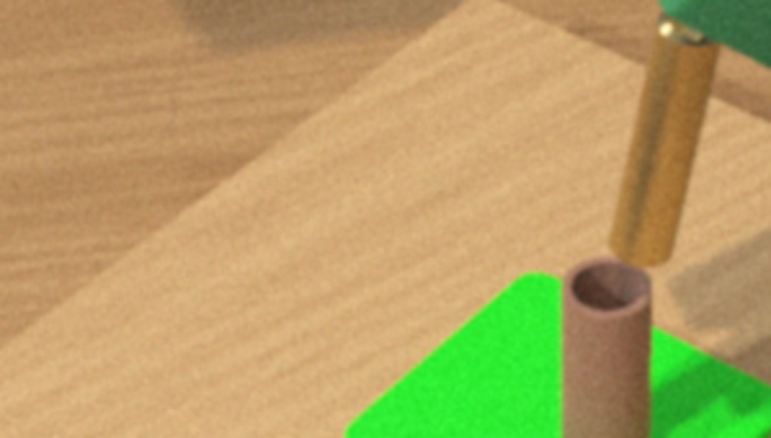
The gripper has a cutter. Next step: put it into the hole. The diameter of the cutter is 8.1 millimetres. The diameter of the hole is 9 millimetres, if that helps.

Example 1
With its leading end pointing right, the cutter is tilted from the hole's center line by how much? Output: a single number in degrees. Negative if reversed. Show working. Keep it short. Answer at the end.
Leading end at (639, 250)
30 mm back along its center line: (684, 55)
If it were straight, that would be at (642, 55)
The difference has a component of 42.0 px right
At about 8.52 px/mm, that's 42.0 / 8.52 = 4.9 mm
Its top leans asin(4.9 / 30) = 9° that way, so its leading end points left
Answer: -9

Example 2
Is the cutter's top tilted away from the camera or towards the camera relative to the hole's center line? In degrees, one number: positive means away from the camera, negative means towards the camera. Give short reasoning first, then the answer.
If it were straight, the cutter would be seen about 49° from end-on
It's seen about 51° from end-on
Its top leans 51 - 49 = 2° away from the camera, so its leading end points towards the camera
Answer: 2
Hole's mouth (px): (606, 286)
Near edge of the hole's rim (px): (606, 311)
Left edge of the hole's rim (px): (570, 286)
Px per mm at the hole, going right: 8.1
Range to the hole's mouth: 36.6 cm
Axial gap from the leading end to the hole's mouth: 5.5 mm
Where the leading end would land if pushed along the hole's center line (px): (639, 284)
